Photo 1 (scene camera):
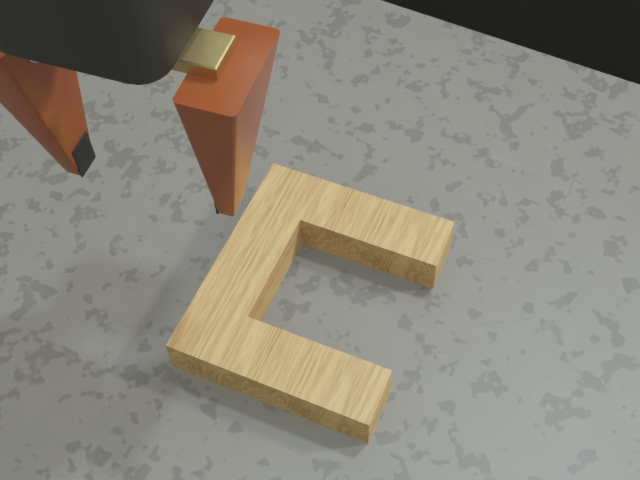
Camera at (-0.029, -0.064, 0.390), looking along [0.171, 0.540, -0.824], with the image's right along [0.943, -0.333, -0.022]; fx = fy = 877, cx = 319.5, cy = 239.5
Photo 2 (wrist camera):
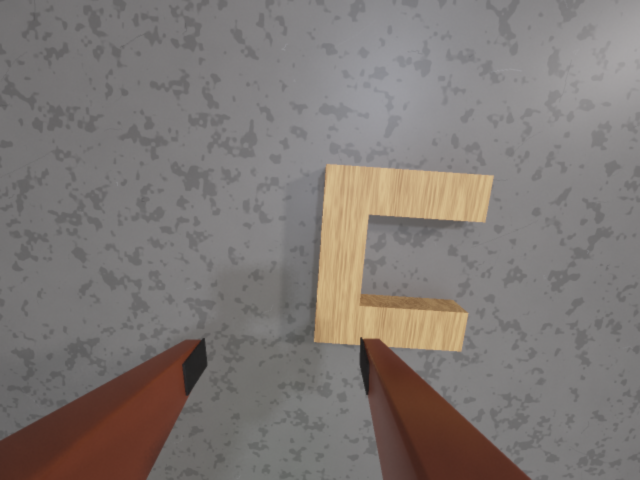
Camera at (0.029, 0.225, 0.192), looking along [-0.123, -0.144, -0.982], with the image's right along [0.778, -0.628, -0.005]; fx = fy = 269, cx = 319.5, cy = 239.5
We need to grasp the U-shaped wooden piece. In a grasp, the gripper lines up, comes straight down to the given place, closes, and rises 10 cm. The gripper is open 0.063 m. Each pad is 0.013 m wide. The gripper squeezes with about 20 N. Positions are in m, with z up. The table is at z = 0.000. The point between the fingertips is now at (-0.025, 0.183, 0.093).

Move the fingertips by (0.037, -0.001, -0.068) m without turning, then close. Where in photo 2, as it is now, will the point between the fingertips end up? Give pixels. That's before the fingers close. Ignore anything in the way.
(342, 256)

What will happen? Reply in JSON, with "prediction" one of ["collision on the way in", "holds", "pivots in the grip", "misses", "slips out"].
{"prediction": "misses"}

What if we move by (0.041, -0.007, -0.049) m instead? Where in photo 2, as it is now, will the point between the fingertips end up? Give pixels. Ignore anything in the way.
(357, 269)

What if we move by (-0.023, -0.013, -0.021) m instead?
(271, 370)
